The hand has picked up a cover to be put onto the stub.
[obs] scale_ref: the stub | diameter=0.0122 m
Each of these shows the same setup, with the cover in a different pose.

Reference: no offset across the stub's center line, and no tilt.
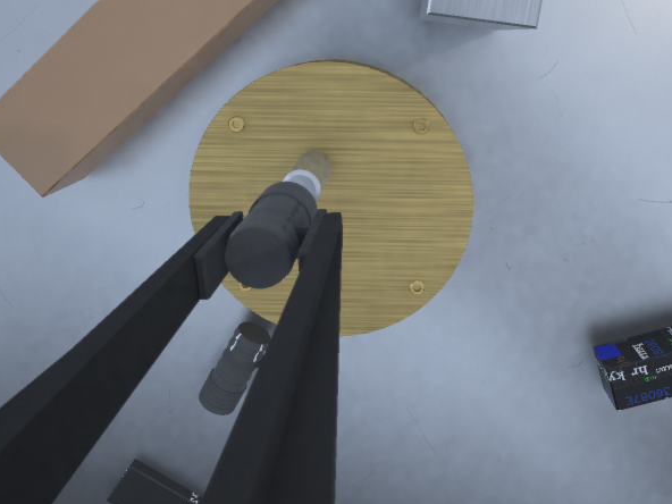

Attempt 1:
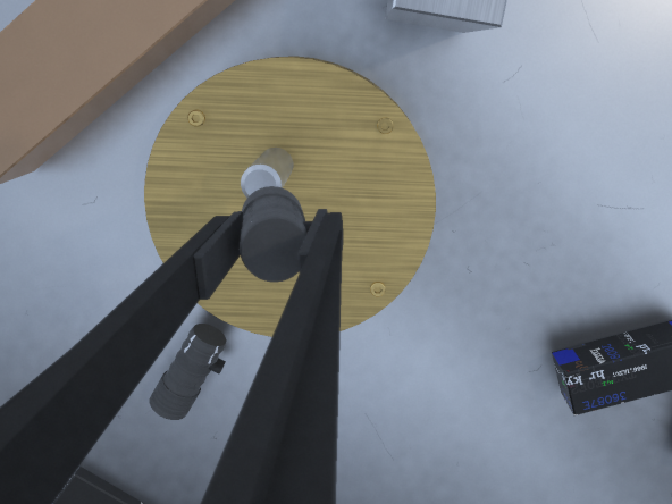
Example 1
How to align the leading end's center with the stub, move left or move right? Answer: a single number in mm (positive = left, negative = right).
6.2
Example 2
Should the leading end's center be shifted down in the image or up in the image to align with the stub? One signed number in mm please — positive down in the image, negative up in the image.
-4.3
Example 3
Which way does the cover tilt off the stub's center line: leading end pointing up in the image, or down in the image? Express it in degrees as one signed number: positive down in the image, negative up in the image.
4
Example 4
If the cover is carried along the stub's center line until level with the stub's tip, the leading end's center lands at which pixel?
[281, 199]
